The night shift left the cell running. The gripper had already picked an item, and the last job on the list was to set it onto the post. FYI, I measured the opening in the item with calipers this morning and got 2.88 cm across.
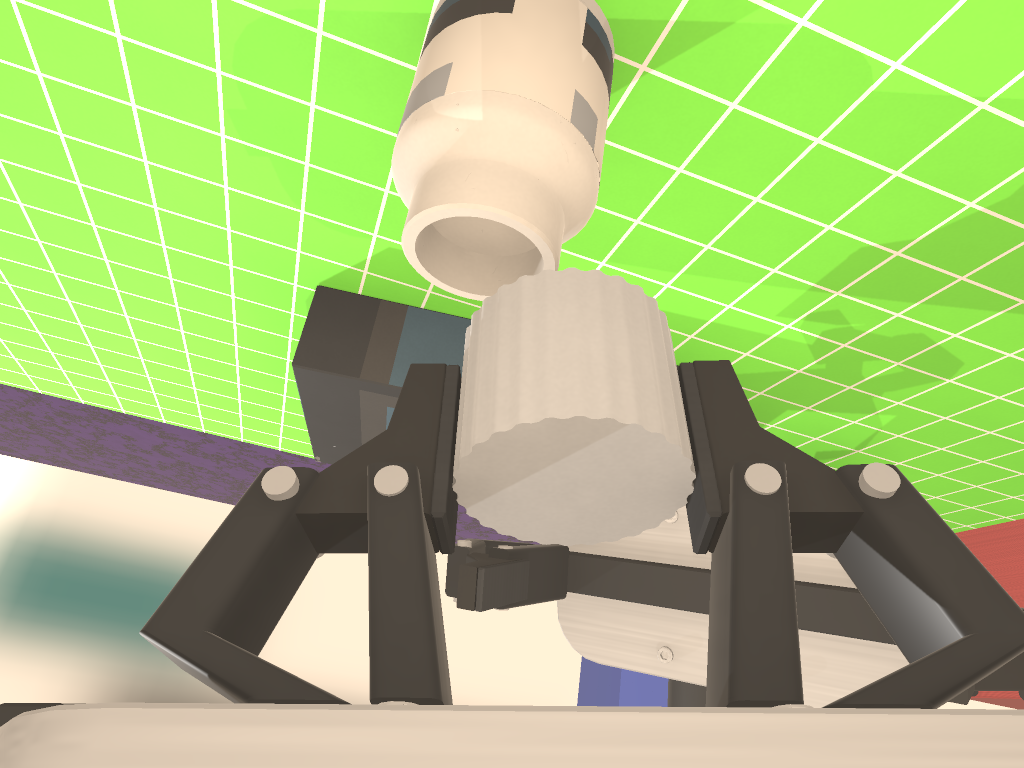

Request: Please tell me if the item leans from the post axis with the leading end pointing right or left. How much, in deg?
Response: Left, 6 degrees
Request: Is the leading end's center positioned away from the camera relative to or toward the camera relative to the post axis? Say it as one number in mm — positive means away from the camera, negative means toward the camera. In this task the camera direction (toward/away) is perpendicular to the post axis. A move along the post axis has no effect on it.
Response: 1.5
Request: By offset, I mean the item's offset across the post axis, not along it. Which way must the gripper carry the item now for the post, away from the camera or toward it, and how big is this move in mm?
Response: Toward the camera, 1.5 mm.
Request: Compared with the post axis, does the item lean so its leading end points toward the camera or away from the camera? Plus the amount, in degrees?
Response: Away, 15 degrees
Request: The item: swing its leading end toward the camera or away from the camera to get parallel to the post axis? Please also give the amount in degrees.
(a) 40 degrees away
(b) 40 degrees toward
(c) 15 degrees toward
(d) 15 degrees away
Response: c
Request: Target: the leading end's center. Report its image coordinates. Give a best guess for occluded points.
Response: (566, 346)
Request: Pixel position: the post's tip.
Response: (479, 259)
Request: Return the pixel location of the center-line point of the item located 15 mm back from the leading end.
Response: (569, 416)
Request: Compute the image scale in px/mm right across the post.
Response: 5.7
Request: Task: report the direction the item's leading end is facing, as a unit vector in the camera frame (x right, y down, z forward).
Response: [0.02, -0.76, 0.65]
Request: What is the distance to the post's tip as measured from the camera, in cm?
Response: 12.4 cm
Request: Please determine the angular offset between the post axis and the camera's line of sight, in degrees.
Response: 55 degrees
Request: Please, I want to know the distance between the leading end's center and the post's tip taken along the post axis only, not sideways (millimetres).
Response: 13.4 mm
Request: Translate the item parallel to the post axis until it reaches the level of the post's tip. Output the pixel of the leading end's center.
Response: (575, 280)
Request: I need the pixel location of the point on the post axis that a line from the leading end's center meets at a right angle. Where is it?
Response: (465, 324)
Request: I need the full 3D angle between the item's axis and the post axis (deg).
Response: 16 degrees
